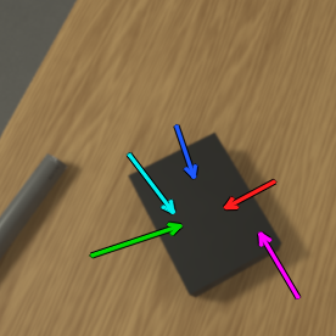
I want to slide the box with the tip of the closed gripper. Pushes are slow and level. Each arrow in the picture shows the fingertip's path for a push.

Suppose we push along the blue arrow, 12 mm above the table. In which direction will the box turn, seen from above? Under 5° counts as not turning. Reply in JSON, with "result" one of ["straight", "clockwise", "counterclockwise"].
{"result": "straight"}
